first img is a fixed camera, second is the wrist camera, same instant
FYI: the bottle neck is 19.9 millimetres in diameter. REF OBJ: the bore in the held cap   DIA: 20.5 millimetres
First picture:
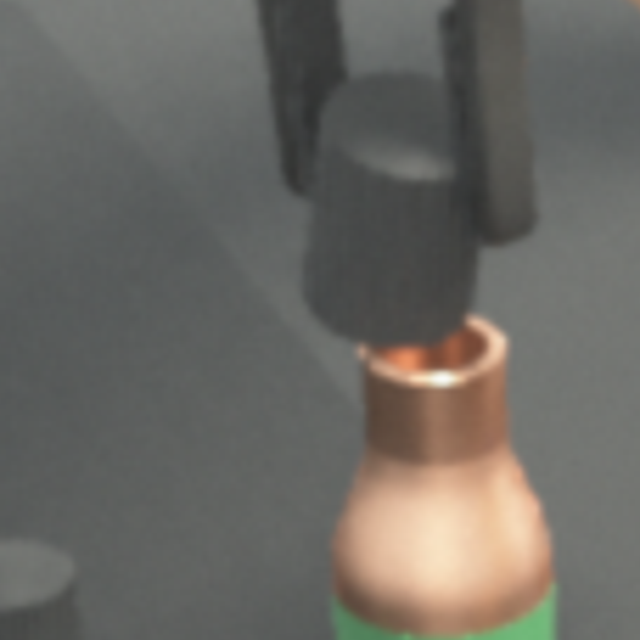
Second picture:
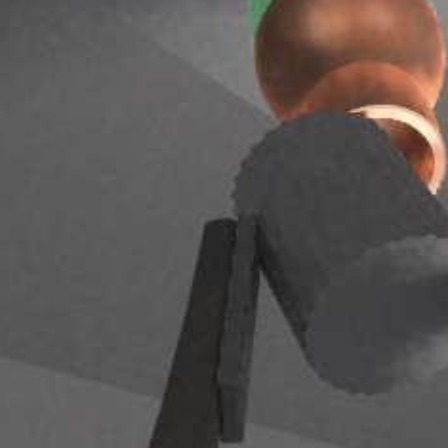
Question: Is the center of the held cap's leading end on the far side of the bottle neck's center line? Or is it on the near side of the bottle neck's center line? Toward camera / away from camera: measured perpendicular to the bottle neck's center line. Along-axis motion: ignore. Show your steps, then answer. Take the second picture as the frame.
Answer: The second picture: leading end at (316, 184), bottle neck at (377, 168)
The first picture: leading end at (387, 296), bottle neck at (432, 345)
Let g be the gap along the axis, d the offset away from the second picture's camera, and s the offset to the right in the second picture
s ≈ -8.8 mm
In the second picture it looks 0.1 mm out along the axis: 0.53 g + 0.85 d + 0.04 s = 0.1
In the first picture it looks 7.0 mm out along the axis: 0.89 g - 0.38 d - 0.26 s = 7.0
Solving: g = 4.4 mm, d = -2.2 mm
Answer: near side
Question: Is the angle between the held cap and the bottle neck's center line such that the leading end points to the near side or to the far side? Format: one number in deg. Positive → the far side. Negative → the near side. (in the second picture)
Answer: -5
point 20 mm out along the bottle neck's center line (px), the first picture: (426, 214)
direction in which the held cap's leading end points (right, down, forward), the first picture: [-0.20, 0.69, 0.70]
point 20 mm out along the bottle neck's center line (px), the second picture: (397, 249)
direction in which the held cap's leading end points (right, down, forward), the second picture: [-0.35, -0.54, 0.77]
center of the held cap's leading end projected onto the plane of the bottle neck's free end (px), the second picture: (313, 168)
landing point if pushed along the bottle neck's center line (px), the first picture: (388, 324)
